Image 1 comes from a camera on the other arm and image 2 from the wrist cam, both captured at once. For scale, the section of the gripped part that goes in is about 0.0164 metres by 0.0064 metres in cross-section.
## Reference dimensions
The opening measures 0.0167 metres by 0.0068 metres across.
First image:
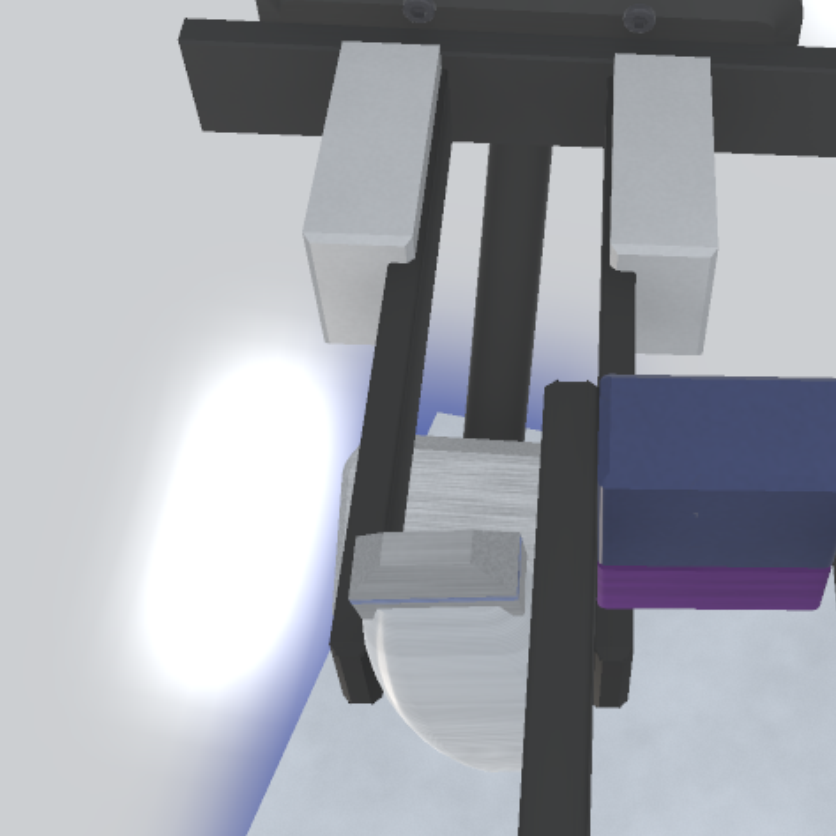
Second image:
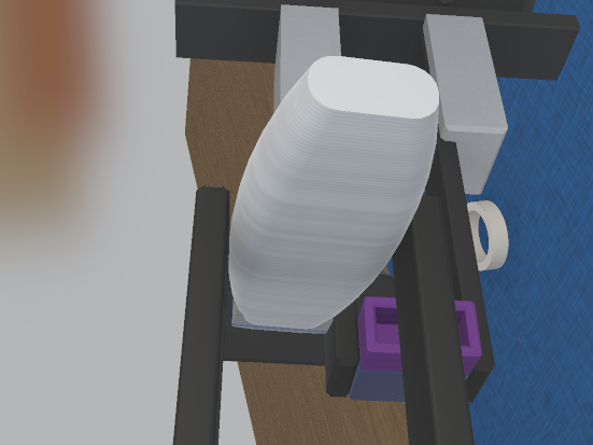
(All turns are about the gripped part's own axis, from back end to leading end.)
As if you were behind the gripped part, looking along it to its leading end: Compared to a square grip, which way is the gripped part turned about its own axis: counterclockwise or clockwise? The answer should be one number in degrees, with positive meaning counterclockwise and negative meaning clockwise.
0
